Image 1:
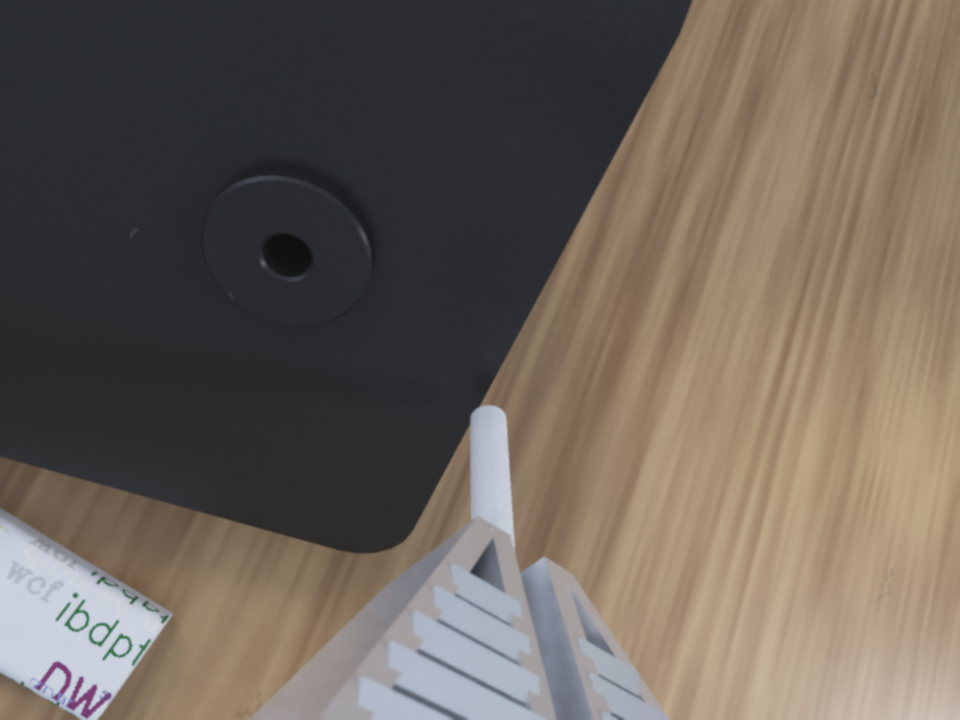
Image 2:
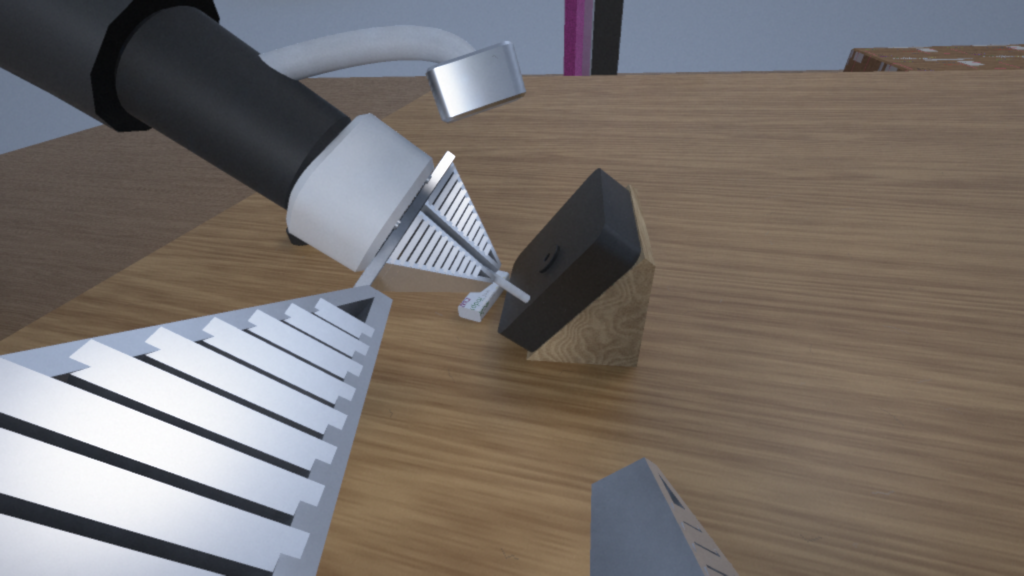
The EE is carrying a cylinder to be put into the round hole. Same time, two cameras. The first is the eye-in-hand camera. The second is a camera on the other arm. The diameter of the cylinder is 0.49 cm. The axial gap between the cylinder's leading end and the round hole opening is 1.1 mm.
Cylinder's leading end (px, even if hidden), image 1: (488, 417)
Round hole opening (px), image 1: (286, 257)
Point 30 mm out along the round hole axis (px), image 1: (202, 427)
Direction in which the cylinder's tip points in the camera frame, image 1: [-0.01, -0.58, 0.81]
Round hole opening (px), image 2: (546, 257)
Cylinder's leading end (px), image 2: (528, 299)
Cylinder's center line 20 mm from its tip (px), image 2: (500, 281)
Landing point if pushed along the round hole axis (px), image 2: (529, 300)
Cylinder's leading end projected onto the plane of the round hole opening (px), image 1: (488, 411)
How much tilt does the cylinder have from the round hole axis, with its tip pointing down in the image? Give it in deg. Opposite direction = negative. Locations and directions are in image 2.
1
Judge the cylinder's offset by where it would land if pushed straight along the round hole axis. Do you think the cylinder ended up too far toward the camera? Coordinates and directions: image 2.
Yes
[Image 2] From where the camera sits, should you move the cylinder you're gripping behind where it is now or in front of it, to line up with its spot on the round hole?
Behind
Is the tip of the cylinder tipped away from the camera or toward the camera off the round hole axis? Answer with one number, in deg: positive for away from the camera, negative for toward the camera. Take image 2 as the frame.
3
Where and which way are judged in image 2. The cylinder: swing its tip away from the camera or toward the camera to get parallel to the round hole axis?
Toward
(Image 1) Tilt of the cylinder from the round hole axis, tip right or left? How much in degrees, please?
Left, 2°
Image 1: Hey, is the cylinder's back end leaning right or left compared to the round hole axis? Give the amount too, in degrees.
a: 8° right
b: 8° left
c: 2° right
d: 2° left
c
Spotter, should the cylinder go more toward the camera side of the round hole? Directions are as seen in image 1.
Yes
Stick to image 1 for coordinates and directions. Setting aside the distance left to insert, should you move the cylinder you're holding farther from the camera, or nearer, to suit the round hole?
Nearer
